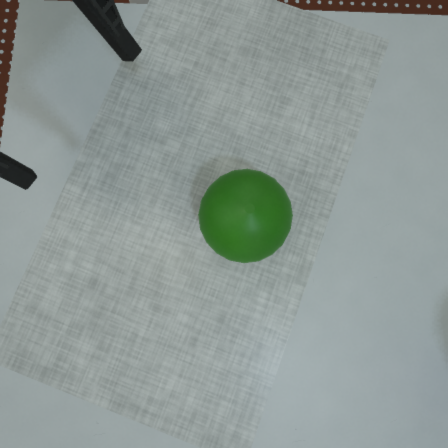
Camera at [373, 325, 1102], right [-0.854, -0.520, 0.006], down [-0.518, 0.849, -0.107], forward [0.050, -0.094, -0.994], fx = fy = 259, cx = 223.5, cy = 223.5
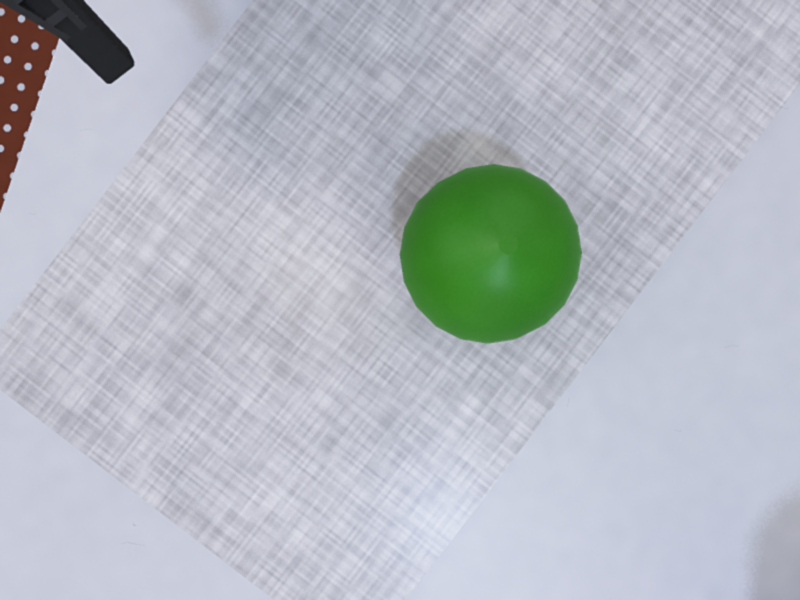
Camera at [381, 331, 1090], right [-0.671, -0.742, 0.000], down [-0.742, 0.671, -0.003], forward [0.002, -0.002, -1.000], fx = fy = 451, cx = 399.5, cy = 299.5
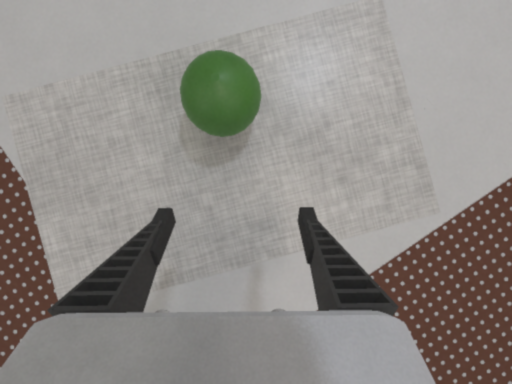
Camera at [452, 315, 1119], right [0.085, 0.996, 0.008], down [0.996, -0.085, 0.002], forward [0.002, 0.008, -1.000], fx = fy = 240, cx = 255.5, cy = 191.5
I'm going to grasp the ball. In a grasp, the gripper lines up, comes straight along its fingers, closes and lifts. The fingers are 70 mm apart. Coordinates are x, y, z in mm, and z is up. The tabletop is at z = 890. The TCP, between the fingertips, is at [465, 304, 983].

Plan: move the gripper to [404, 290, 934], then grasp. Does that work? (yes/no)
no

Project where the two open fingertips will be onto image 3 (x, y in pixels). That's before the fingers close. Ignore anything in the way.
[170, 132] and [261, 131]

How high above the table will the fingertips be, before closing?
44 mm
